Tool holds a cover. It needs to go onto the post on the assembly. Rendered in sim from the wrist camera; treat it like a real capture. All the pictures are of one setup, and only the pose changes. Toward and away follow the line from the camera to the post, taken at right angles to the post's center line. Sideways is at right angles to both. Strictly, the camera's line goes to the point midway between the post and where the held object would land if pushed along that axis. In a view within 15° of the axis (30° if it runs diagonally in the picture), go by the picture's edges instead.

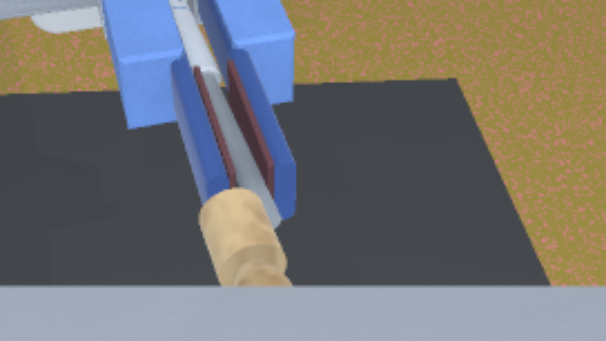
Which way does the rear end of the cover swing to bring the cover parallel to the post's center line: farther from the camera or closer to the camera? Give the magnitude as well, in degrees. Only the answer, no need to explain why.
Farther, 5 degrees

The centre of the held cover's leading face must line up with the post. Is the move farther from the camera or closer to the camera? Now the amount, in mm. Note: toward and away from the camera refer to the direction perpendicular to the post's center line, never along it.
Farther, 9.5 mm

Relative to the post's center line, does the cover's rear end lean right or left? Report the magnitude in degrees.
Left, 1 degree

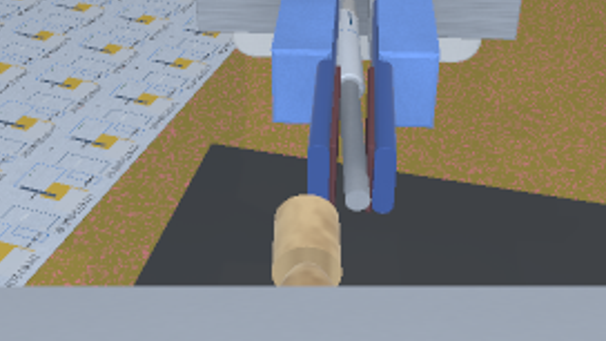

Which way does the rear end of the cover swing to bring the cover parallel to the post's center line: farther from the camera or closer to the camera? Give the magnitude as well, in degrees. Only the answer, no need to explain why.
0 degrees

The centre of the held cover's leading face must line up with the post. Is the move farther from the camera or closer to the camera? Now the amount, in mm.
Farther, 3.5 mm

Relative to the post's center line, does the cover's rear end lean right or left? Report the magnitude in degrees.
0 degrees

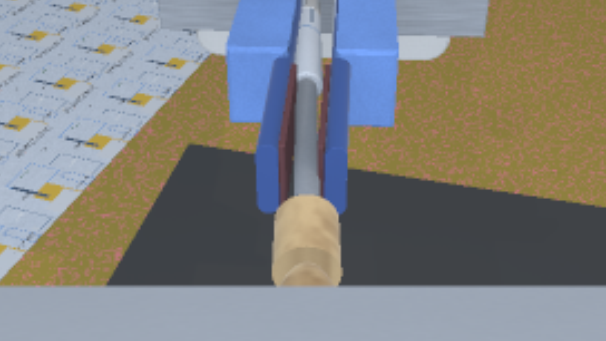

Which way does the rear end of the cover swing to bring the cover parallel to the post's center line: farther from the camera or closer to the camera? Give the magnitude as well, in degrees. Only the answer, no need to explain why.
0 degrees

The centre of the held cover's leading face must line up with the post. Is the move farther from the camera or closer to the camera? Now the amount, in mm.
Farther, 0.1 mm

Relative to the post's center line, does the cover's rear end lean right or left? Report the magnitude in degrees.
0 degrees

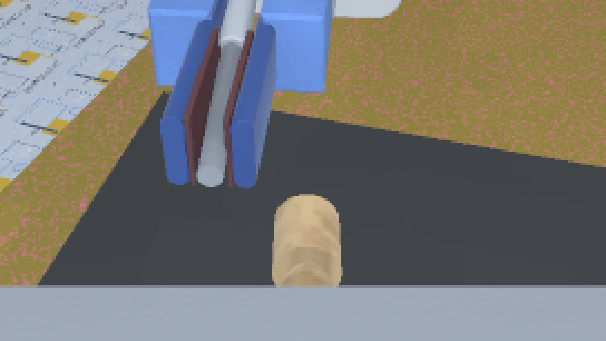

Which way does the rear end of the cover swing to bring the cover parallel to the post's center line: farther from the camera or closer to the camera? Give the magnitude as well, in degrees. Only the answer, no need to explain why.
Farther, 4 degrees

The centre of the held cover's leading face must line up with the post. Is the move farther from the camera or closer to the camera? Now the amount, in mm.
Closer, 3.5 mm

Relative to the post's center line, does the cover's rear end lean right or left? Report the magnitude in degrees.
Right, 1 degree

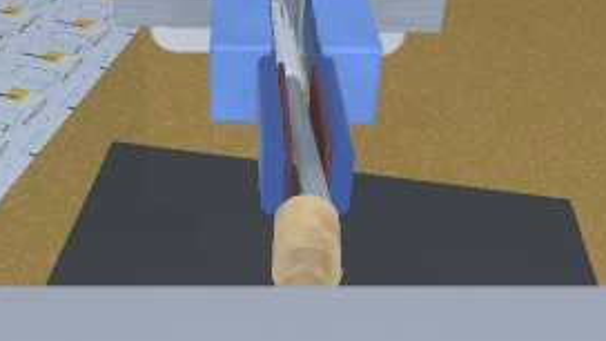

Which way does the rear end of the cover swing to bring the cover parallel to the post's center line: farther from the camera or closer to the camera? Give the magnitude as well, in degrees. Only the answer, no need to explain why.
Farther, 2 degrees

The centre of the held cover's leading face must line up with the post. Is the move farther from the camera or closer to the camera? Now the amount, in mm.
Farther, 0.6 mm

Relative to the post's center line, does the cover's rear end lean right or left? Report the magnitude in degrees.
Left, 7 degrees

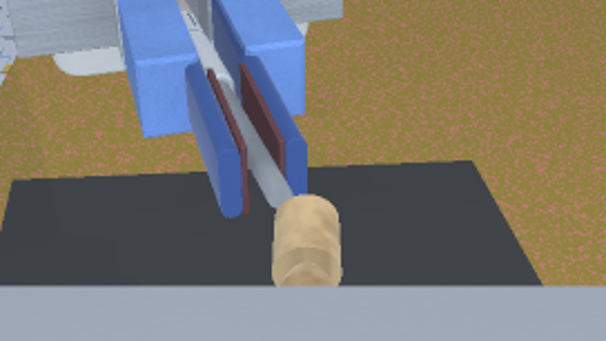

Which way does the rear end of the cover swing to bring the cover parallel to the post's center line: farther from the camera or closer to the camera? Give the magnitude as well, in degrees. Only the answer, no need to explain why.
Farther, 8 degrees

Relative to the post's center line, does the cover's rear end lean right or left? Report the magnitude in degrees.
Left, 18 degrees

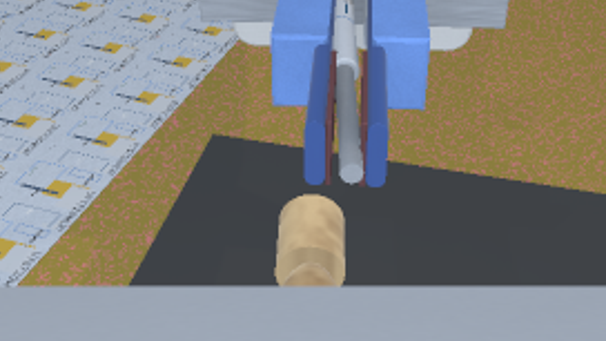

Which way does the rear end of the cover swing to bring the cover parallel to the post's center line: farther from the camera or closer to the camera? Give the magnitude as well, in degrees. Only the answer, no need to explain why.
0 degrees

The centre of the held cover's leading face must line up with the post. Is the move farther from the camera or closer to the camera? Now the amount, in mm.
Farther, 5.6 mm

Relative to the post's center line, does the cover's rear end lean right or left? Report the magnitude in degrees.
Left, 1 degree

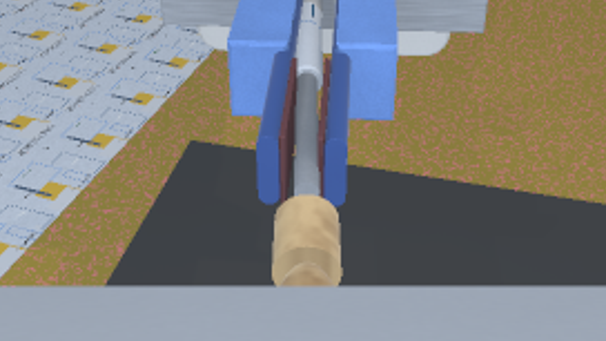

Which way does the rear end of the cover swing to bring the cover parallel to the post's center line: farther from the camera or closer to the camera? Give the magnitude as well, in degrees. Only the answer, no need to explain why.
0 degrees

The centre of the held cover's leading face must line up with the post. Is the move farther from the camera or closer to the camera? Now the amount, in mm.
0.0 mm

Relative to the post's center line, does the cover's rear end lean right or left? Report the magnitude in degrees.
0 degrees
